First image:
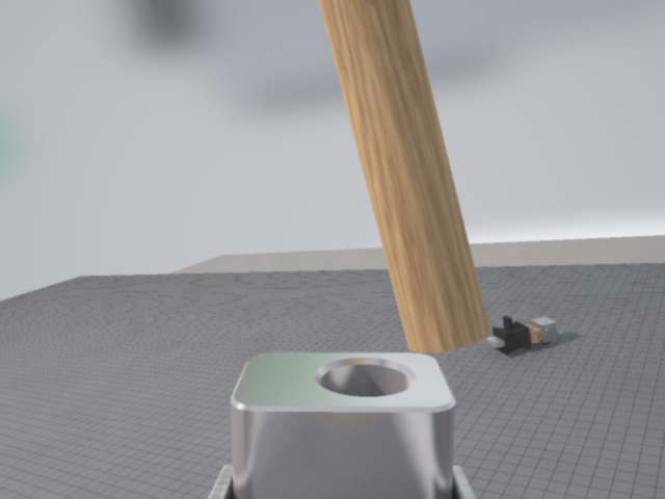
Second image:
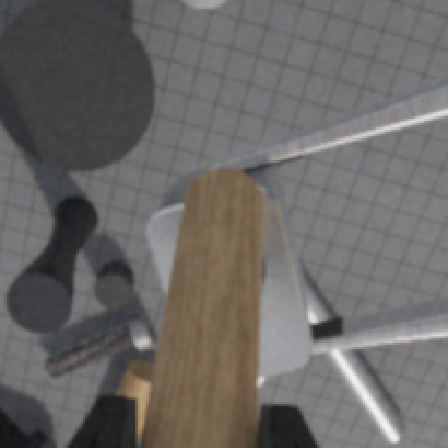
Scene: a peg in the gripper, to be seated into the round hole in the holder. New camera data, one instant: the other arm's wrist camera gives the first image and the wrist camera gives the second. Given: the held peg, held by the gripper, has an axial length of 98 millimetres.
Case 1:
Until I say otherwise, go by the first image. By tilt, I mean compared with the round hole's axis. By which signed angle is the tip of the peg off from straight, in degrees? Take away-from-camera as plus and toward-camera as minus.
-2°
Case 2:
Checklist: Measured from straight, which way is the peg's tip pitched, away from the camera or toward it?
The tip is pitched 2° toward the camera.
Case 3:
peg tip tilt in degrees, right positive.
15
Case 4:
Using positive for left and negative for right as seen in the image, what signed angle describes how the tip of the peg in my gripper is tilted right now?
-15°
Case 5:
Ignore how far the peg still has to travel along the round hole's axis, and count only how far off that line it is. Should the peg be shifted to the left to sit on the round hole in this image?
Yes
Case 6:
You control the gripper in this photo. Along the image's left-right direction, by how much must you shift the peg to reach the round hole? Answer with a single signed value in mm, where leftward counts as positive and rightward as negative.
+17.3 mm
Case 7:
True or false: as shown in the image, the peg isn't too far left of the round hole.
True
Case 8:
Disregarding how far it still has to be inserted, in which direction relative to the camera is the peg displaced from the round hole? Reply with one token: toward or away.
toward
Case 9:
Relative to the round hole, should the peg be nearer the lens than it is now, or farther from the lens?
Farther
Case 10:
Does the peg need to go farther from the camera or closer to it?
Farther from the camera, by 3.4 mm.
